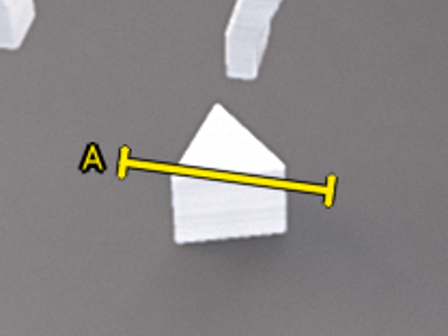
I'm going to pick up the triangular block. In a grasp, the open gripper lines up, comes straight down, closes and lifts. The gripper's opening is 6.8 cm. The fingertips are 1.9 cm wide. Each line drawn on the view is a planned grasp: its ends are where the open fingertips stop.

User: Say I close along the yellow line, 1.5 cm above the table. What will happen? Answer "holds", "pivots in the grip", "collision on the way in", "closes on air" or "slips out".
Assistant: holds
